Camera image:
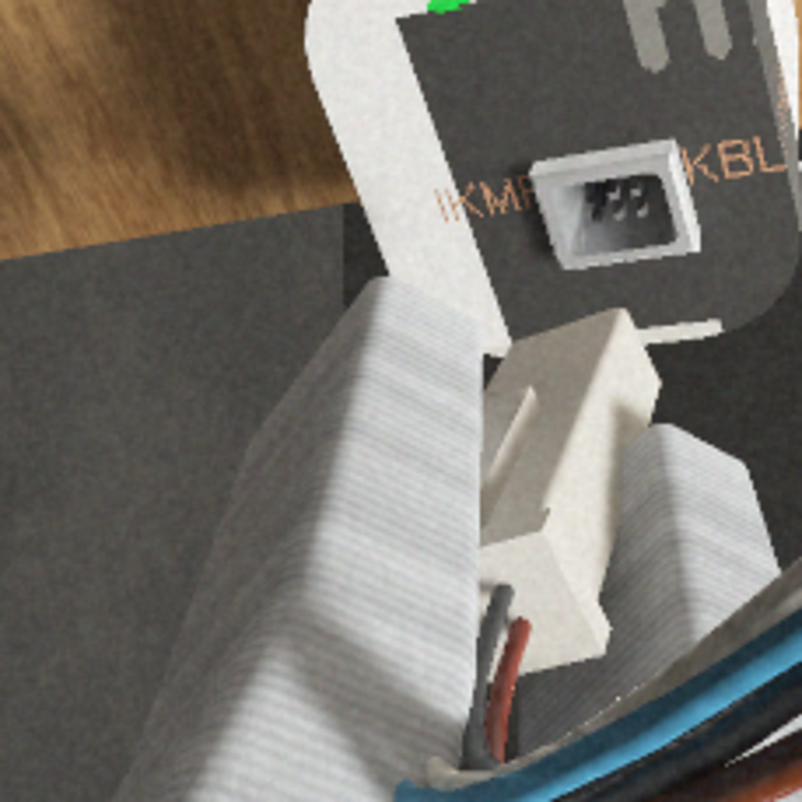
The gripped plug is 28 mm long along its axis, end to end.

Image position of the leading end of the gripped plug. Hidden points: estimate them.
x=584, y=364
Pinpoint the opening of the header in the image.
x=613, y=215
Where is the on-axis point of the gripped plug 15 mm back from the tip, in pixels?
x=536, y=479
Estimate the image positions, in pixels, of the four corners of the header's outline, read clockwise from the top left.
x=547, y=188, x=659, y=170, x=679, y=242, x=570, y=258
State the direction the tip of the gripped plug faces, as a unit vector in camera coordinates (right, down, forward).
[0.26, -0.27, 0.93]
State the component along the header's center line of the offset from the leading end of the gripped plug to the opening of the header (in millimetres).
22.1
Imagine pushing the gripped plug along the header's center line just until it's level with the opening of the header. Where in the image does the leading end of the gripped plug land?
x=621, y=196
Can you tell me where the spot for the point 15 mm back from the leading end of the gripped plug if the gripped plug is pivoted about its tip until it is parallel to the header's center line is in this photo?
x=549, y=525
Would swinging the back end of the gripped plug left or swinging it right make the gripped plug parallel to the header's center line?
Right
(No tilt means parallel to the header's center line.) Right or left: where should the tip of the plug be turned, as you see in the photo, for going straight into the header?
left
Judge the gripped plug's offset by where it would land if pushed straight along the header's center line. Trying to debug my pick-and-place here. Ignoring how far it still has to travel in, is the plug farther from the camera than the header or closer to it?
Closer
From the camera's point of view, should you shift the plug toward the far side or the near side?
The far side
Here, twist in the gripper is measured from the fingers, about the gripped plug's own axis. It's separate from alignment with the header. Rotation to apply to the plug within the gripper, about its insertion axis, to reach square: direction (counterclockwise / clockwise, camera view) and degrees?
counterclockwise, 29.4°
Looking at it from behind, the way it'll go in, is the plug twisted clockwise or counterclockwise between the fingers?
clockwise
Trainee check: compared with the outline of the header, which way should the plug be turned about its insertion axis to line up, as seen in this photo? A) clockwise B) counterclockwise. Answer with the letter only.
A
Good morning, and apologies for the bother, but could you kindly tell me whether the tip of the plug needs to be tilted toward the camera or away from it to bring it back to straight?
Toward
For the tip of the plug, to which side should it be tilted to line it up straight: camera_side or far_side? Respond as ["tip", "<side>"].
["tip", "camera_side"]
